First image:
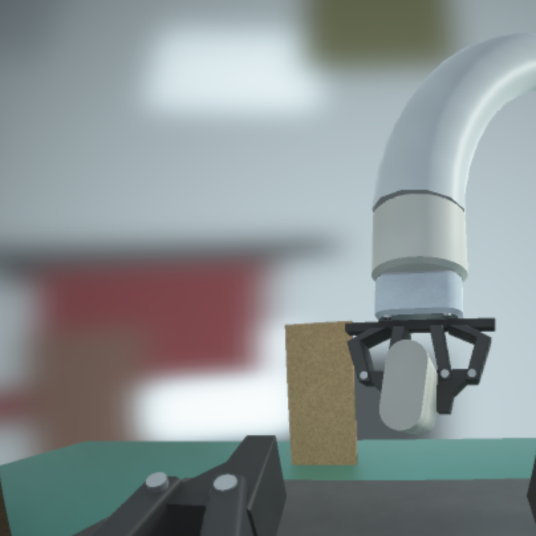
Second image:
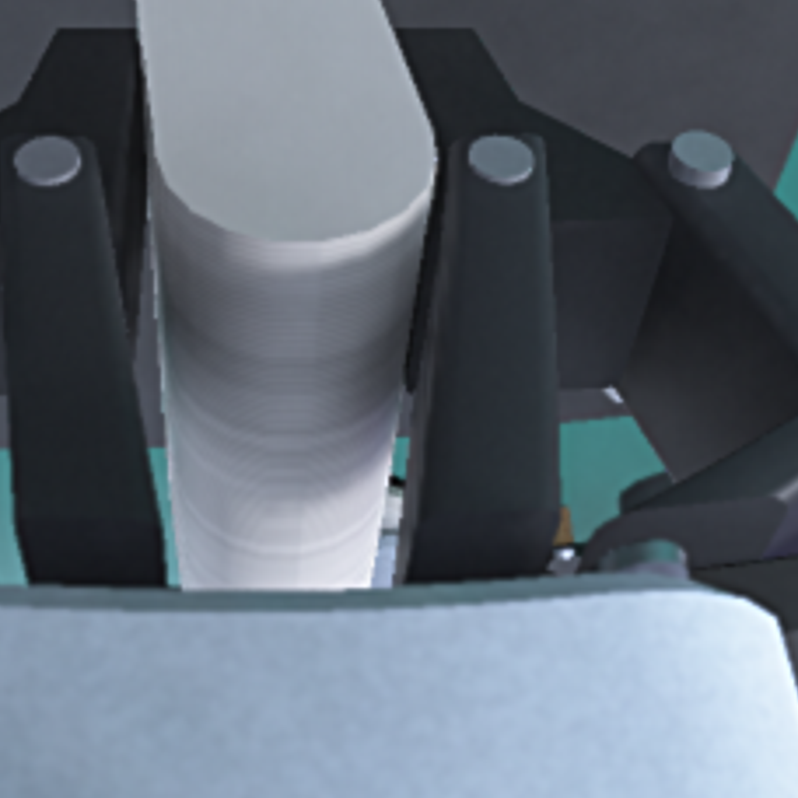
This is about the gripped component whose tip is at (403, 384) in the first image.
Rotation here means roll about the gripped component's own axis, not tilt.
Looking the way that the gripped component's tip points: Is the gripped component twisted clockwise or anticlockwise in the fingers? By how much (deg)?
anticlockwise, 7°
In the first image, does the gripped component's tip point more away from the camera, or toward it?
toward
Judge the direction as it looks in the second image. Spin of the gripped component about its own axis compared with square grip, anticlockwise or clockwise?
anticlockwise
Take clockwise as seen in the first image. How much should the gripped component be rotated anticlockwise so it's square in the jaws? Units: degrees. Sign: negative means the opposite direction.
+7
